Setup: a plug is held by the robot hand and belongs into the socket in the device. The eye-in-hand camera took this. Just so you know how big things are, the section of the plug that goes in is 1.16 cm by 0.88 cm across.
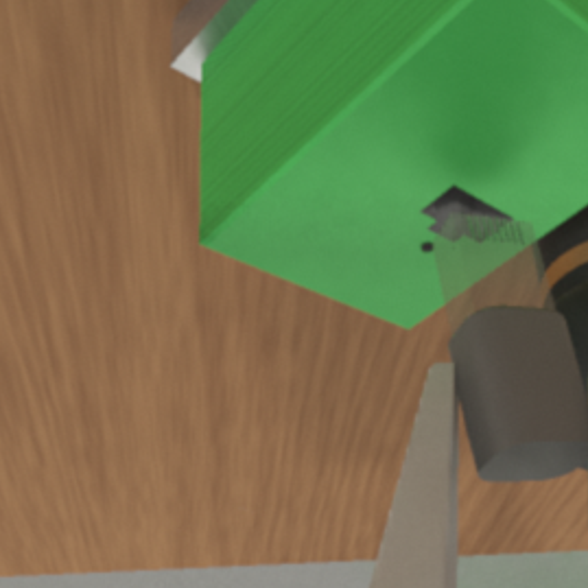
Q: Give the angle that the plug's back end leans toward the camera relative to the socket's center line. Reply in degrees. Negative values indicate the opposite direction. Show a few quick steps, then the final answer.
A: Tip at (481, 231)
30 mm back along its center line: (532, 439)
If it were straight, that would be at (515, 435)
The difference has a component of 7.8 px away from the camera
At about 3.79 px/mm, that's 7.8 / 3.79 = 2.1 mm
Its back end leans asin(2.1 / 30) = 4° that way, so its tip points toward the camera
Final answer: -4
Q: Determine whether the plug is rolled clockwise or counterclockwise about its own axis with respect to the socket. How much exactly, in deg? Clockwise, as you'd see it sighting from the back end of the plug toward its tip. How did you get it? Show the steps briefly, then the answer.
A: Across its tip, its midline runs from (441, 226) to (520, 235)
Matched to the socket, that would run from (449, 217) to (511, 244)
So it's rolled about 20° counterclockwise
Final answer: counterclockwise, 20 degrees
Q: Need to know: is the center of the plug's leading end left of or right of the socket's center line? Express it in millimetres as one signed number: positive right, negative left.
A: +1.5
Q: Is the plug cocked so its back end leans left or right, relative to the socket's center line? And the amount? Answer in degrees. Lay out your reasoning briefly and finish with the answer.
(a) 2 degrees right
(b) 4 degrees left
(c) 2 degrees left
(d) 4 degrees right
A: Tip at (481, 231)
30 mm back along its center line: (532, 439)
If it were straight, that would be at (515, 435)
The difference has a component of 16.4 px right
At about 8.6 px/mm, that's 16.4 / 8.6 = 1.9 mm
Its back end leans asin(1.9 / 30) = 4° that way, so its tip points left
Final answer: d
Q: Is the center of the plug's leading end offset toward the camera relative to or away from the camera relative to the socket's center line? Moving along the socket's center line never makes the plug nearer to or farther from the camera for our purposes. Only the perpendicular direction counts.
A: toward
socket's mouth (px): (467, 215)
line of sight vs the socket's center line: 51 degrees
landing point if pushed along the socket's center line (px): (473, 183)
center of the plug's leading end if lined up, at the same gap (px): (475, 261)
